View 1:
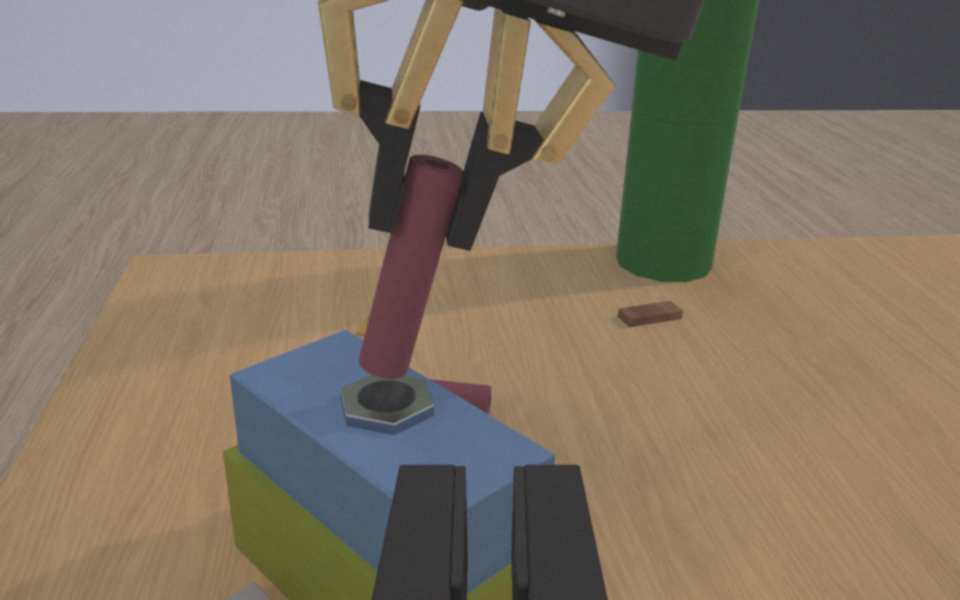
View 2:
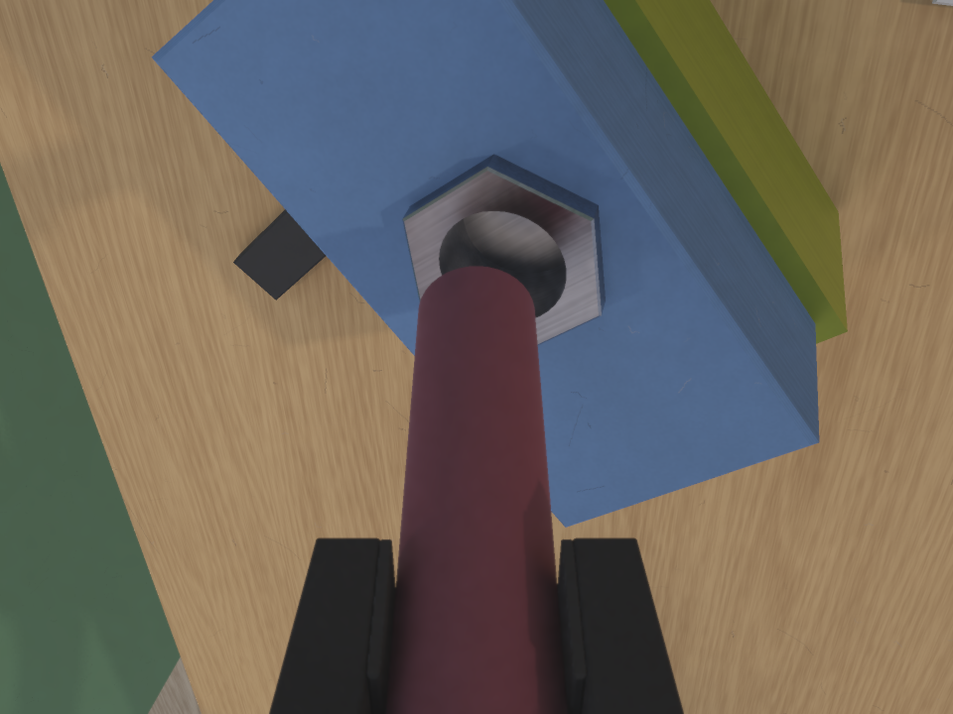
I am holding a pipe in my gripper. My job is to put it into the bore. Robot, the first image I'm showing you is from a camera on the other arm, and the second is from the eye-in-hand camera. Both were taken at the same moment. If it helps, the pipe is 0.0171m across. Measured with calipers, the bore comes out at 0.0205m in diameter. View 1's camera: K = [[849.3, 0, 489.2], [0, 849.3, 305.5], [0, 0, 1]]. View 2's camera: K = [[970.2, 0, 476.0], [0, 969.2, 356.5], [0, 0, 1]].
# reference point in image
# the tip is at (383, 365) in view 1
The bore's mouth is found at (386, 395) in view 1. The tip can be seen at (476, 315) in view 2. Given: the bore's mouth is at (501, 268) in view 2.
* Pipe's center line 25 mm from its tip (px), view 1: (400, 300)
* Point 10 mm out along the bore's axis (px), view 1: (386, 371)
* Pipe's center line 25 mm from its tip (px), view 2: (476, 430)
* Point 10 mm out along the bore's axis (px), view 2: (486, 304)
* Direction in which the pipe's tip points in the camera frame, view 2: [0.00, -0.62, 0.79]
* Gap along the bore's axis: 13 mm
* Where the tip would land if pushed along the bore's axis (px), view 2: (496, 269)
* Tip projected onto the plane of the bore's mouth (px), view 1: (384, 396)
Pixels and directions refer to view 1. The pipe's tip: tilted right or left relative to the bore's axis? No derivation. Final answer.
Left
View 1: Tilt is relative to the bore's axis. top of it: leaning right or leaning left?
right
